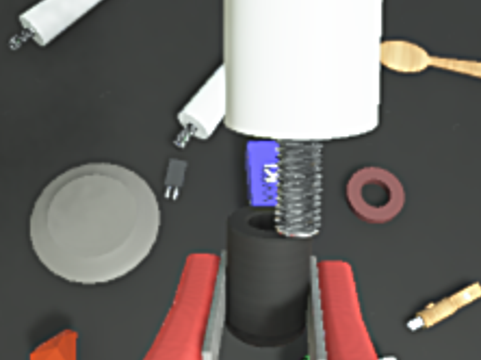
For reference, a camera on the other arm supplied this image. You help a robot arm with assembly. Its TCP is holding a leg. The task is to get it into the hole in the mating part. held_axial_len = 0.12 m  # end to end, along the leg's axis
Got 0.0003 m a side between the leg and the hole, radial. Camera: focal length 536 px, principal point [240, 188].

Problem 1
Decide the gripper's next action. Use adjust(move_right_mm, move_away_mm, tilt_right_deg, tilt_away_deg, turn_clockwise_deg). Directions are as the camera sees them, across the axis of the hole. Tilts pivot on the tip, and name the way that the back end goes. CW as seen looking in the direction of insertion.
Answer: adjust(-5.1, 7.4, 3, -1, 0)

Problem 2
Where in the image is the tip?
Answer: [297, 228]

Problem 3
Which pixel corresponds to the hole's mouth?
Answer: [270, 220]

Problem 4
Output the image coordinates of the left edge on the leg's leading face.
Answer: [276, 228]

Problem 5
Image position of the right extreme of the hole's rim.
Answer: [292, 221]

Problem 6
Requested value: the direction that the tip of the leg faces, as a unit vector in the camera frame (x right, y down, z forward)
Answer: [0.02, 0.94, 0.33]

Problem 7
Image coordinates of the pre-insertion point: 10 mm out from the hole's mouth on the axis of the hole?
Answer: [272, 170]

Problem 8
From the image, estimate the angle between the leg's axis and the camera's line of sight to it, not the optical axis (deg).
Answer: 67

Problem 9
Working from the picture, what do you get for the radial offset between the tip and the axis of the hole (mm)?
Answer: 9
